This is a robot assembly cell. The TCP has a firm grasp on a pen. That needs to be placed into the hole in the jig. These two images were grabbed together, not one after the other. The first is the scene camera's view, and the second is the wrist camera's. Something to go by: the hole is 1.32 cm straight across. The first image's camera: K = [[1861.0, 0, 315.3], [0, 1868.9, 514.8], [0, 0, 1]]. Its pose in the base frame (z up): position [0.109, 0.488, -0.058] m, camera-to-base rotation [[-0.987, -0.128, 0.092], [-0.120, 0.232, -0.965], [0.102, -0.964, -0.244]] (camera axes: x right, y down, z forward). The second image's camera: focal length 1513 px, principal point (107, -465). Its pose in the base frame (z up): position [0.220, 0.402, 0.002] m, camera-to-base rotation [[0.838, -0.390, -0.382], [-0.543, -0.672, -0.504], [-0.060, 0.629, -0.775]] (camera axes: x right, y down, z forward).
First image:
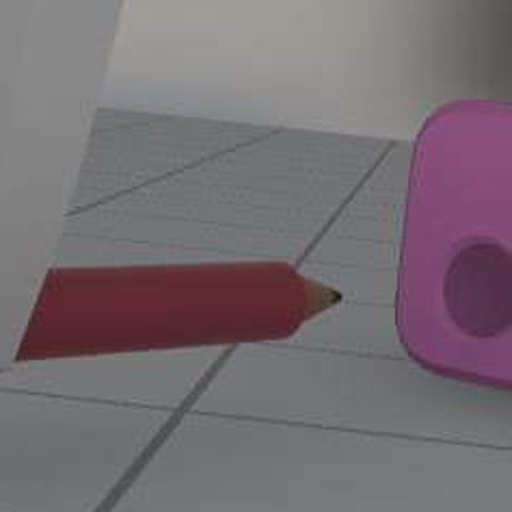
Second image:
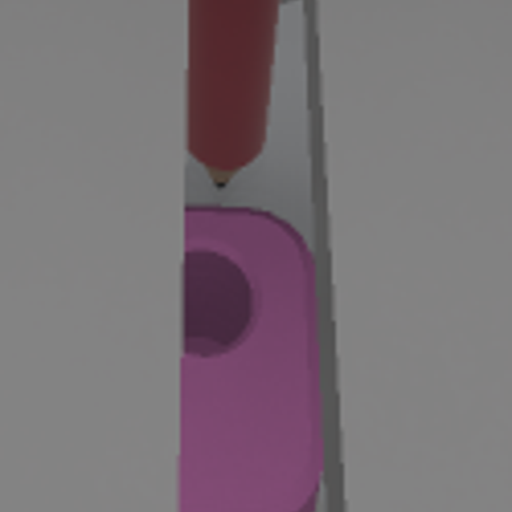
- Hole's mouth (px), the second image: (203, 295)

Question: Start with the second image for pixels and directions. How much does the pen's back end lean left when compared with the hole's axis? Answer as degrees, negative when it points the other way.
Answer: 0.0
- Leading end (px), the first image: (339, 296)
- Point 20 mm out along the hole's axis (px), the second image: (207, 221)
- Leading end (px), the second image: (220, 185)

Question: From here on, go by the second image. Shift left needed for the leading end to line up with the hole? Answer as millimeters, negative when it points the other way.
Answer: 1.2
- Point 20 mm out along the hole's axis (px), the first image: (391, 296)
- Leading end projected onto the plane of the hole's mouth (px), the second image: (212, 297)
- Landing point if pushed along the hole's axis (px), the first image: (470, 288)
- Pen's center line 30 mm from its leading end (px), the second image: (229, 44)
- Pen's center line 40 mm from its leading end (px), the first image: (117, 309)
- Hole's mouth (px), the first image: (477, 291)
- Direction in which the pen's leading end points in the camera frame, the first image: [0.63, -0.13, 0.77]
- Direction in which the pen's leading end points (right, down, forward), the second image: [0.01, 0.78, 0.63]
